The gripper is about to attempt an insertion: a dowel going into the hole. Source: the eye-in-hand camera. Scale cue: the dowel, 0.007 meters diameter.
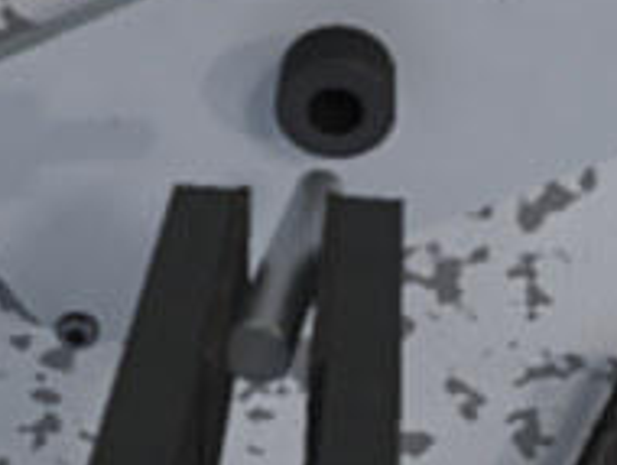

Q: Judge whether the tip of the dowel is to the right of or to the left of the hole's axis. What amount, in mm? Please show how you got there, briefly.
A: Tip at (321, 194), hole at (335, 111)
Gap along the axis ≈ 12.6 mm
Pushed straight in, it lands at (326, 135)
Its miss has a component of 7.8 px left
Scale that way ≈ 7.49 px/mm
Offset = 7.8 / 7.49 = 1.0 mm
Final answer: Left, 1.0 mm

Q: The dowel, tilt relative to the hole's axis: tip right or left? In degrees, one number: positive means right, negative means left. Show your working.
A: Tip at (321, 194)
30 mm back along its center line: (274, 311)
If it were straight, that would be at (308, 372)
The difference has a component of 37.9 px left
At about 9.55 px/mm, that's 37.9 / 9.55 = 4.0 mm
Its tail end leans asin(4.0 / 30) = 8° that way, so its tip points right
Final answer: 8

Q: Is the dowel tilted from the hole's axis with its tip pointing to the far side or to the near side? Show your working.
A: Tip at (321, 194)
30 mm back along its center line: (274, 311)
If it were straight, that would be at (308, 372)
The difference has a component of 50.3 px to the near side
At about 7.09 px/mm, that's 50.3 / 7.09 = 7.1 mm
Its tail end leans asin(7.1 / 30) = 14° that way, so its tip points to the far side
Final answer: Far side

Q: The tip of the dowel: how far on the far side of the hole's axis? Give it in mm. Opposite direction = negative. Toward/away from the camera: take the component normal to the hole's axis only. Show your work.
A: Tip at (321, 194), hole at (335, 111)
Gap along the axis ≈ 12.6 mm
Pushed straight in, it lands at (326, 135)
Its miss has a component of 24.4 px to the far side
Scale that way ≈ 6.17 px/mm
Offset = 24.4 / 6.17 = 4.0 mm
Final answer: 4.0
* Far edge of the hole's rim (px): (333, 135)
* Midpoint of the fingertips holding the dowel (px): (286, 252)
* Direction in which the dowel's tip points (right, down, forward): [0.15, -0.25, 0.96]
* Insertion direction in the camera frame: [0.03, -0.48, 0.88]
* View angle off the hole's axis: 35 deg
